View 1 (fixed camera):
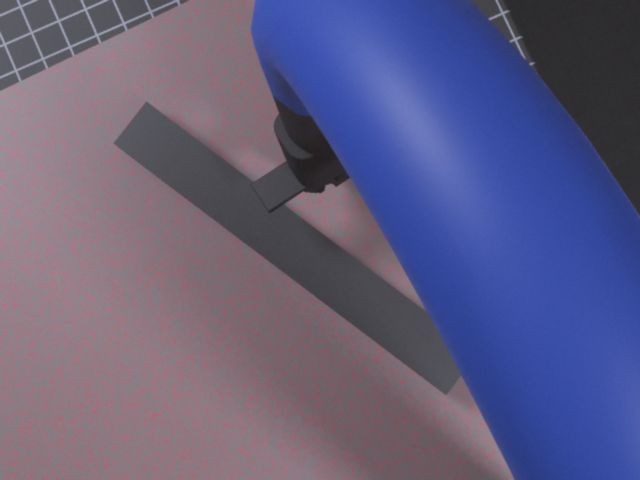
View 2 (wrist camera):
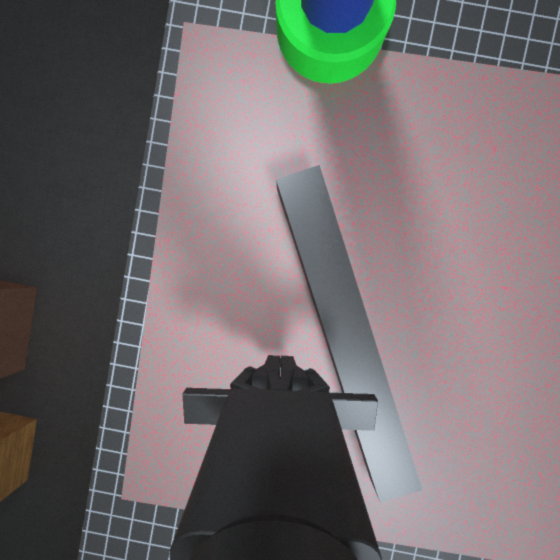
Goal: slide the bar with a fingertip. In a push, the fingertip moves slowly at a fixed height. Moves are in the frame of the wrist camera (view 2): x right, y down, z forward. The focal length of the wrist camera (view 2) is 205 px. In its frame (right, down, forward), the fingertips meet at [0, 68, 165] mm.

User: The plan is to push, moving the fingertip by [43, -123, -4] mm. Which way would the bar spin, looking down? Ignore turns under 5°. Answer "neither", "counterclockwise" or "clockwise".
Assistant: clockwise

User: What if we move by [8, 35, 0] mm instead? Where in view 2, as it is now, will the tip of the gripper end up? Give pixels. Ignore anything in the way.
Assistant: [290, 408]

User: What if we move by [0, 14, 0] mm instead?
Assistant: [280, 381]

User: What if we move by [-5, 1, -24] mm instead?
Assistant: [273, 380]
